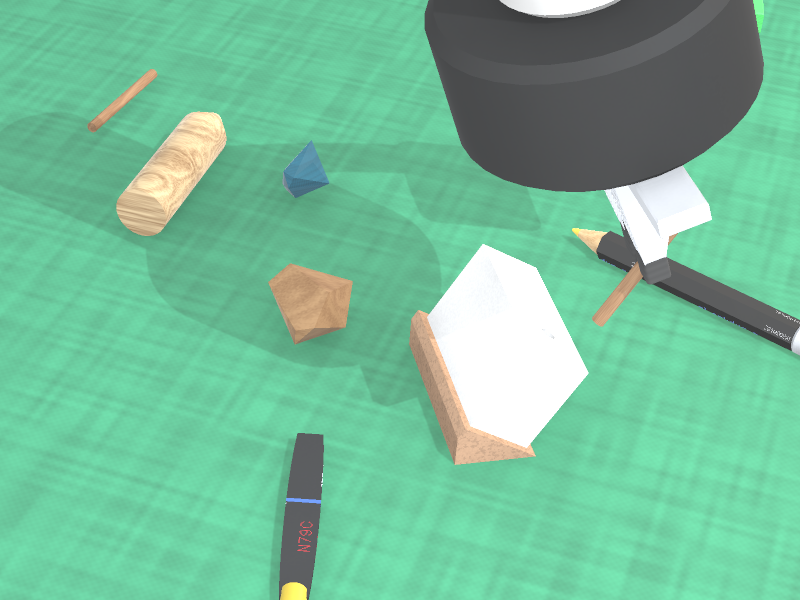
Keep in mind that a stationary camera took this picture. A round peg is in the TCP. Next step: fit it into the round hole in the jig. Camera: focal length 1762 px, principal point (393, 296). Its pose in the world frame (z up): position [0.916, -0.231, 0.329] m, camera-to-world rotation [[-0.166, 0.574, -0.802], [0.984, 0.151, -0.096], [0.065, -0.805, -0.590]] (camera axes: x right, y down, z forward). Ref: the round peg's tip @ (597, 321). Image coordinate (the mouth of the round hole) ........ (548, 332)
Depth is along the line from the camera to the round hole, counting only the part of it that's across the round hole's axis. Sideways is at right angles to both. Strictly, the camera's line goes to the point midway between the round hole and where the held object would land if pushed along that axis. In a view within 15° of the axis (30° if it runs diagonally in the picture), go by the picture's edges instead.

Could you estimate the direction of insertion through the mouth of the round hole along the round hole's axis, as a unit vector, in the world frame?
[0.19, -0.47, -0.86]
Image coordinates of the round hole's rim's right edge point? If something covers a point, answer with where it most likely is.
(554, 337)
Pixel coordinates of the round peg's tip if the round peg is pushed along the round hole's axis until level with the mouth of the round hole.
(563, 363)
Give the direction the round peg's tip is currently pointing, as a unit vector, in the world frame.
[0.20, -0.46, -0.86]
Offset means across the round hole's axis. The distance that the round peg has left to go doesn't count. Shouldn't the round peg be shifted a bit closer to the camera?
No
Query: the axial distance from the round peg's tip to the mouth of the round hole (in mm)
17
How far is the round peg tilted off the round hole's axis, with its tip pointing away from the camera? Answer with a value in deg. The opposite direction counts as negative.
0
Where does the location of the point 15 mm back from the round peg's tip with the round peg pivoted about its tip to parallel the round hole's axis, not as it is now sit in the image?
(627, 284)
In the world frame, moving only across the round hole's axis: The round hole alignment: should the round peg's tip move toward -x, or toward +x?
-x
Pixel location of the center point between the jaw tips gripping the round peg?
(648, 262)
